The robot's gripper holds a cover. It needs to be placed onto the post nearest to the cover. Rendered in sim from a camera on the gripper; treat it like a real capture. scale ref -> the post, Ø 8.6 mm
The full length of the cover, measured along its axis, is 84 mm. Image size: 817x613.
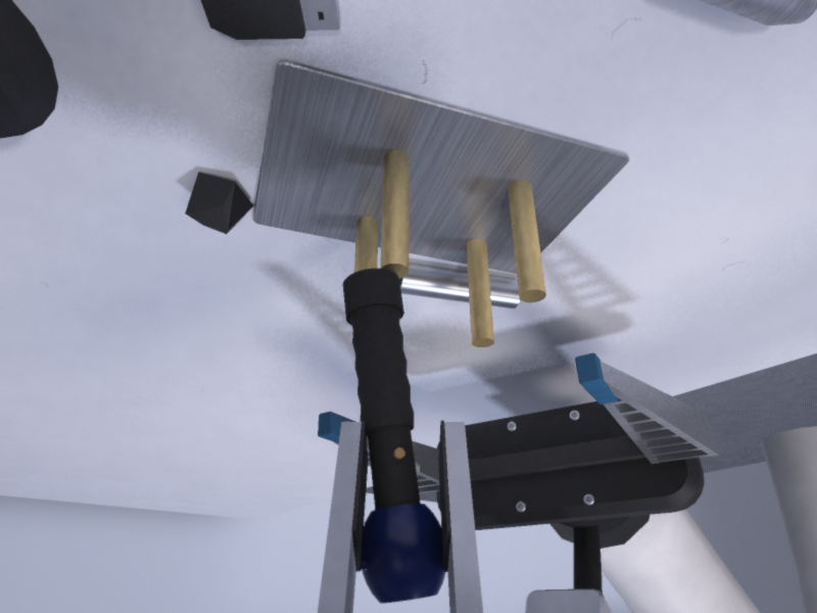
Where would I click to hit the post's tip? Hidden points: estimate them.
[394, 271]
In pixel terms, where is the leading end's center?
[371, 281]
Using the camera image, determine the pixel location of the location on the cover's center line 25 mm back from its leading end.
[380, 361]
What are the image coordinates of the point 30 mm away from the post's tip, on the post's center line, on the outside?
[392, 363]
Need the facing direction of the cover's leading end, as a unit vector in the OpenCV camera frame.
[-0.13, -0.90, 0.42]
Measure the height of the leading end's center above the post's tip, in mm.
3.8
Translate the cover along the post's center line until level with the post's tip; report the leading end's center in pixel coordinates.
[371, 271]
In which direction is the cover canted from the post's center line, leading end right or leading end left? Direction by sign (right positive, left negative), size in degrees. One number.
-7.9
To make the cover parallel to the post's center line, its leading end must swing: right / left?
right
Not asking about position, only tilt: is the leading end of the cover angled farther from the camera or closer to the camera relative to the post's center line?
closer
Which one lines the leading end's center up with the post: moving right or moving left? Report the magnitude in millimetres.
6.9 mm right
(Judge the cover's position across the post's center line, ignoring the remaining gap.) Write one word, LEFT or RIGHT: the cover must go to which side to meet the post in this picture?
RIGHT
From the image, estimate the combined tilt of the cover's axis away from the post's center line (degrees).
8.6
